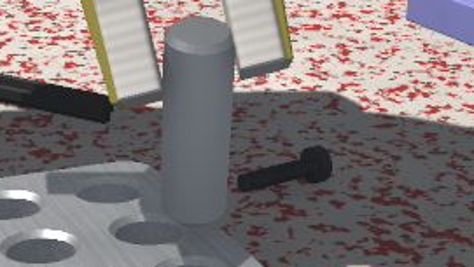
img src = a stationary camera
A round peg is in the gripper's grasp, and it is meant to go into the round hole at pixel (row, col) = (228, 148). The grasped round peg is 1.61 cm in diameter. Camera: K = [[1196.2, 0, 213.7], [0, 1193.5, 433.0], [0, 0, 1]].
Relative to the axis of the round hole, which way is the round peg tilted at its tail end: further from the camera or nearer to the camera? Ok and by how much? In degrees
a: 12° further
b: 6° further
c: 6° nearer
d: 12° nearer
d
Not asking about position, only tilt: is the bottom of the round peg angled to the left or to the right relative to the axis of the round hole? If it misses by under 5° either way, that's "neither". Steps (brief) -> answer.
Bottom at [193, 210]
30 mm back along its center line: [197, 101]
If it were straight, that would be at [194, 89]
The difference has a component of 2.5 px to the right
At about 4.32 px/mm, that's 2.5 / 4.32 = 0.6 mm
Its tail end leans asin(0.6 / 30) = 1° that way, so its bottom points to the left
Answer: neither
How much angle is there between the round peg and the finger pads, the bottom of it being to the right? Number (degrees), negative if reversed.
-14
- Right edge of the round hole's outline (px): [181, 228]
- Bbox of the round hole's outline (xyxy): [114, 215, 181, 242]
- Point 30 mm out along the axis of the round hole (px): [146, 109]
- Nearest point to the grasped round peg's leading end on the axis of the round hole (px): [147, 212]
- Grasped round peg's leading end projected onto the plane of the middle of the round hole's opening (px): [193, 225]
